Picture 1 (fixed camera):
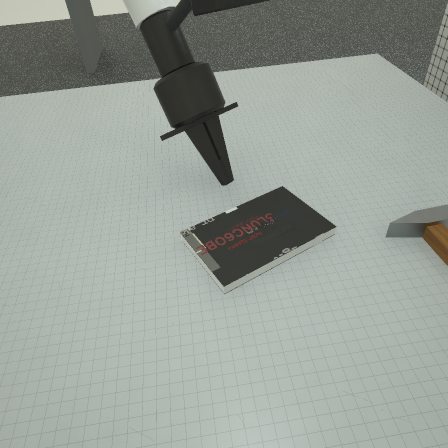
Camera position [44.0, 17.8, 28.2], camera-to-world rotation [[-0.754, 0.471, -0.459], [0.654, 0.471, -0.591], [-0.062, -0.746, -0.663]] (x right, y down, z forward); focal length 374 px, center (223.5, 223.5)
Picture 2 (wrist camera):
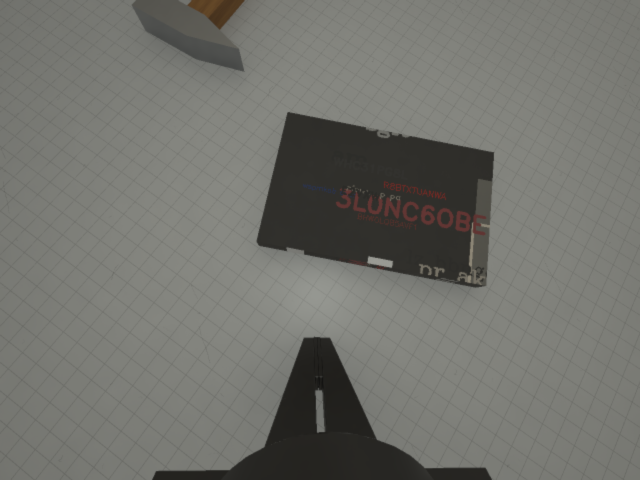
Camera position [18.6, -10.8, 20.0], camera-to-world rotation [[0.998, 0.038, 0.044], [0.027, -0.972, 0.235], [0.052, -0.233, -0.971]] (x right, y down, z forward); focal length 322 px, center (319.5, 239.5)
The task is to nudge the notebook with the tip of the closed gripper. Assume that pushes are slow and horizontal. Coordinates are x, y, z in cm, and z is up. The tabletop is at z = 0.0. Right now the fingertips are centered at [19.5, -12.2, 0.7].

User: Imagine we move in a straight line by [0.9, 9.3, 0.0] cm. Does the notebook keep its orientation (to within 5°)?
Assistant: No.
